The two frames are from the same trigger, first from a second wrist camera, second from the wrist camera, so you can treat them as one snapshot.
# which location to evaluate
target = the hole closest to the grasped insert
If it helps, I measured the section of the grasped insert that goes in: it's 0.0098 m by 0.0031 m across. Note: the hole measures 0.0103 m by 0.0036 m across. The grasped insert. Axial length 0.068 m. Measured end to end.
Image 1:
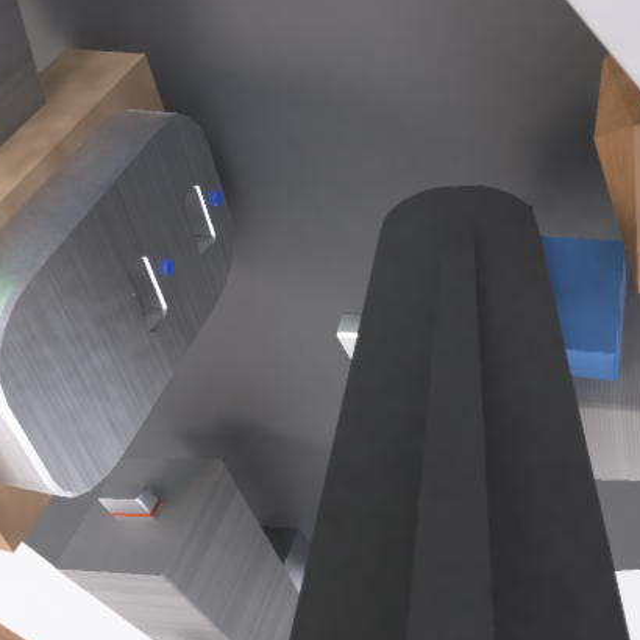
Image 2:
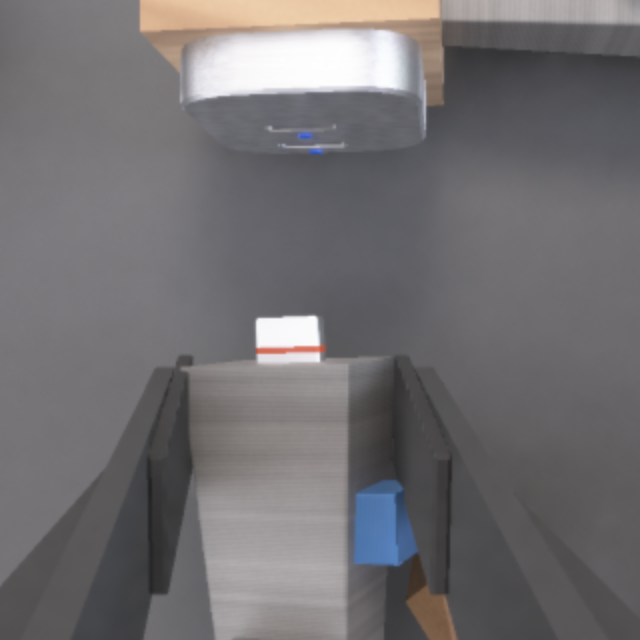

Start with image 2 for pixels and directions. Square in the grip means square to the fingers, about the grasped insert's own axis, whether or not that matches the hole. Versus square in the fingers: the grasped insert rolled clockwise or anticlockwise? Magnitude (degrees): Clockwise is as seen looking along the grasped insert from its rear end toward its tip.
23.0 degrees anticlockwise

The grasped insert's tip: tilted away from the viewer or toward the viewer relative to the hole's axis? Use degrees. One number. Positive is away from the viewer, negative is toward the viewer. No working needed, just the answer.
-1.9

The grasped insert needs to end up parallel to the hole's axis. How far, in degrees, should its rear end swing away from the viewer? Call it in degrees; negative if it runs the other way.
-1.9

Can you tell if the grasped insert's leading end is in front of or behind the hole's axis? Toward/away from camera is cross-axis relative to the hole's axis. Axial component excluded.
in front

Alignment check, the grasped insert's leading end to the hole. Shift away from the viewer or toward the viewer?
away

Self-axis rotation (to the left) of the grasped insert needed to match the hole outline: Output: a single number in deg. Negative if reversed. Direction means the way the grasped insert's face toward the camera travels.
-14.2

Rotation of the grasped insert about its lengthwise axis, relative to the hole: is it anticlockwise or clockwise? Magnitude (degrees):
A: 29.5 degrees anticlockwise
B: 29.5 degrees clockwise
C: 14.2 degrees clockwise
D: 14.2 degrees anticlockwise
D
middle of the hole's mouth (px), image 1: x=148, y=294
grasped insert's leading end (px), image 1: x=350, y=341
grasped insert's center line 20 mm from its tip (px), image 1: x=513, y=356
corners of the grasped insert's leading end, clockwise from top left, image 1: x=342, y=311, x=362, y=346, x=356, y=369, x=336, y=334
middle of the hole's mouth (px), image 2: x=300, y=128
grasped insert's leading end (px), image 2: x=289, y=317
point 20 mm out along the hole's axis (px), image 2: x=301, y=263
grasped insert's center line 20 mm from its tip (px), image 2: x=294, y=458
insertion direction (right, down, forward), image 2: [0.00, -0.99, 0.12]
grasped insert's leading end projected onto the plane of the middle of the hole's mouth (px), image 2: x=288, y=127
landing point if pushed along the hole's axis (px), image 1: x=146, y=310

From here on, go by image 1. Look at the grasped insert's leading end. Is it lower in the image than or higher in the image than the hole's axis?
lower

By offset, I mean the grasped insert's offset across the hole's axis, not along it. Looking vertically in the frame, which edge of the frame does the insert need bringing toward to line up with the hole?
The top edge
